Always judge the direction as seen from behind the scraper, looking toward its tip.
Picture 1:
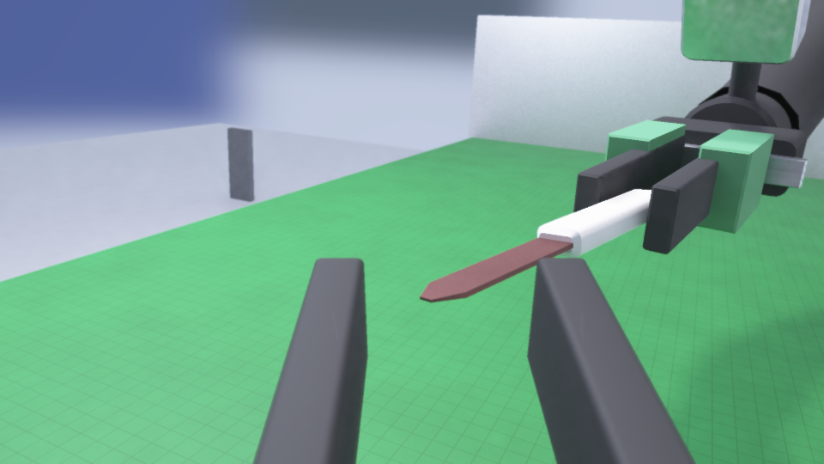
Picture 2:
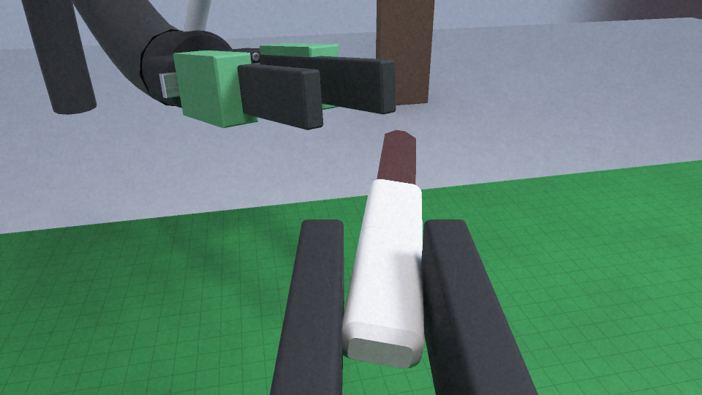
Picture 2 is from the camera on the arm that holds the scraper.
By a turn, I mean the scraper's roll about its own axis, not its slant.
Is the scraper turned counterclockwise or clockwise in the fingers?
clockwise
